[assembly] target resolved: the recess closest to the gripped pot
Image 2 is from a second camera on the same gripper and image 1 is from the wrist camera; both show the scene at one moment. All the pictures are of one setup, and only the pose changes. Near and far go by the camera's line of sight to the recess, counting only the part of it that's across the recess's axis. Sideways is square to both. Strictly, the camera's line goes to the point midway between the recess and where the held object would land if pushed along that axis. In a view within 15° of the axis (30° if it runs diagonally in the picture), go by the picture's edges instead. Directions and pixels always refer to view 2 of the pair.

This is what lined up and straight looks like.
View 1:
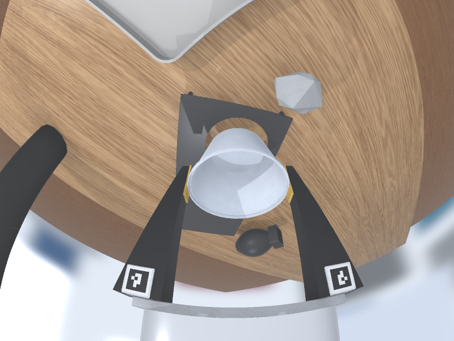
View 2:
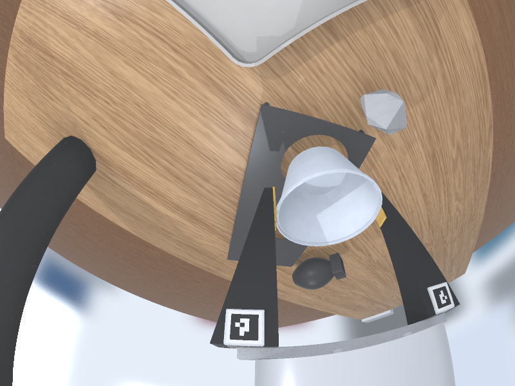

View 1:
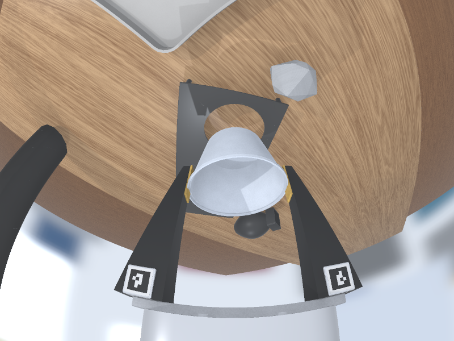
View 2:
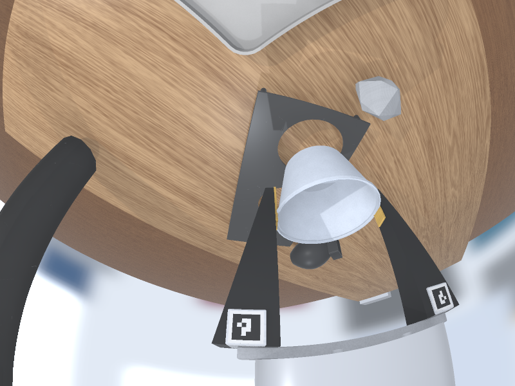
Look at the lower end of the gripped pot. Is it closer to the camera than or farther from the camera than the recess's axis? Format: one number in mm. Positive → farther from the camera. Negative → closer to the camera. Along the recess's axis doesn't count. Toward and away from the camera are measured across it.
3.3
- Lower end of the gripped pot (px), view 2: [315, 170]
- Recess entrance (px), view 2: [311, 149]

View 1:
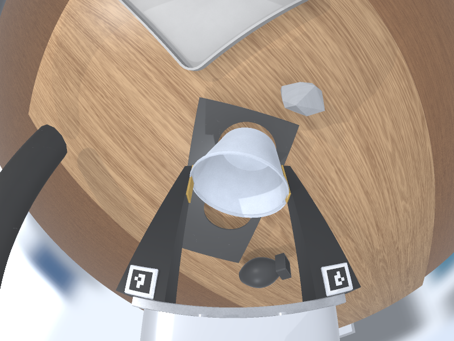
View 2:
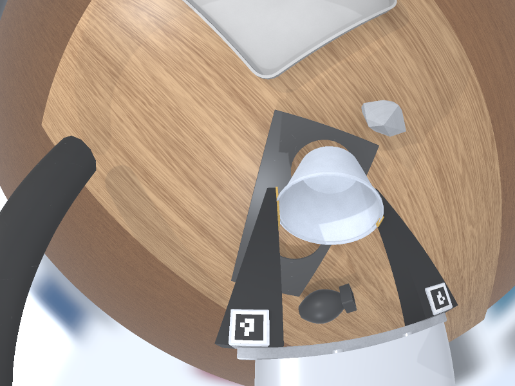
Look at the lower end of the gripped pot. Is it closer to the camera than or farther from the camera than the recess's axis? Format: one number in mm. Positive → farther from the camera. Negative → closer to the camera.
-5.0
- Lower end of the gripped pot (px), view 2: [329, 172]
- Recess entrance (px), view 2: [323, 172]

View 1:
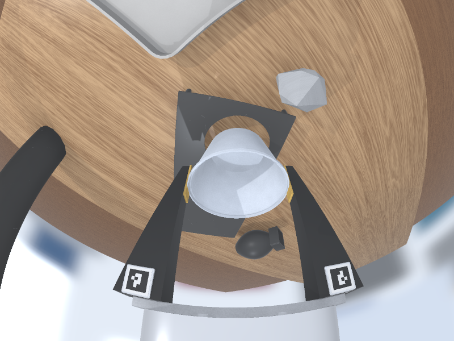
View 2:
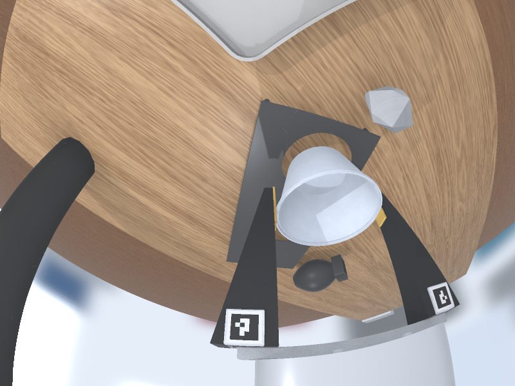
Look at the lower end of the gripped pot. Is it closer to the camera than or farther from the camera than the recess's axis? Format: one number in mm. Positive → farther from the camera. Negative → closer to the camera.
4.3
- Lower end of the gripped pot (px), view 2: [318, 172]
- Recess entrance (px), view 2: [318, 165]

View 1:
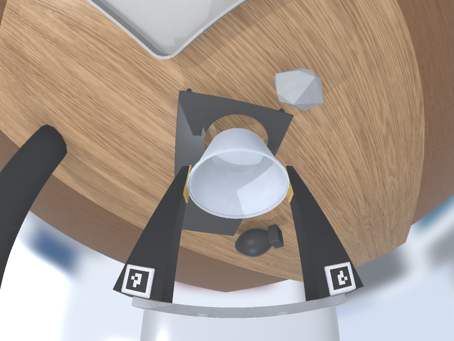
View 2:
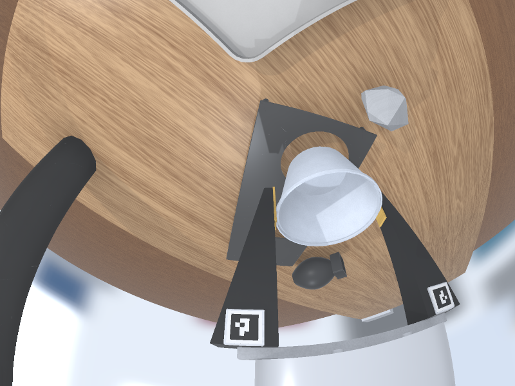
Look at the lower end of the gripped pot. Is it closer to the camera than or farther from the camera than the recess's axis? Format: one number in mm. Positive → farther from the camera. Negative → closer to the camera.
3.6
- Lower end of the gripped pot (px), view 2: [317, 173]
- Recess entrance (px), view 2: [315, 163]
